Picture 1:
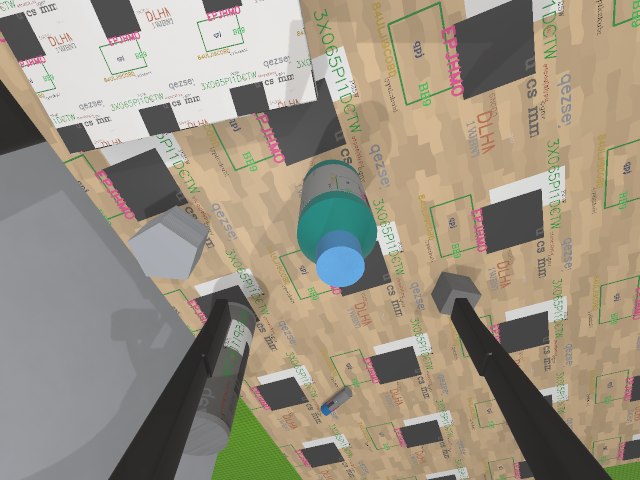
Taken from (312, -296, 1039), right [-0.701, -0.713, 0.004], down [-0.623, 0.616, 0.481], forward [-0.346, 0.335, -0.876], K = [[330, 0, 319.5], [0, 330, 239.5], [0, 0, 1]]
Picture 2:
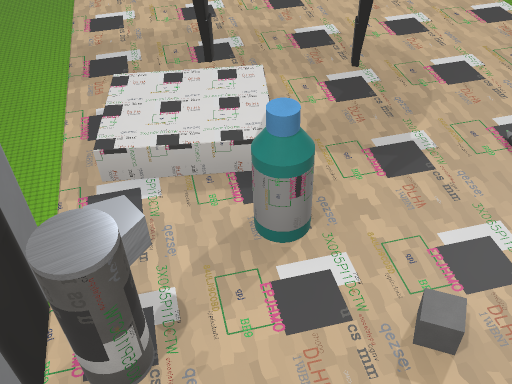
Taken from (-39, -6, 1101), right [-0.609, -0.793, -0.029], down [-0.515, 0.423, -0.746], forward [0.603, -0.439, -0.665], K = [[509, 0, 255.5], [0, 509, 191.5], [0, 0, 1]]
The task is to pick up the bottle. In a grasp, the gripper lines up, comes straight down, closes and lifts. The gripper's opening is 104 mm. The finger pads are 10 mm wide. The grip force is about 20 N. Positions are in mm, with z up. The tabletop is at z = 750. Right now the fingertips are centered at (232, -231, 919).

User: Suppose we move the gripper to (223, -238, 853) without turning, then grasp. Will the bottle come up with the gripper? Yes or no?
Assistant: Yes
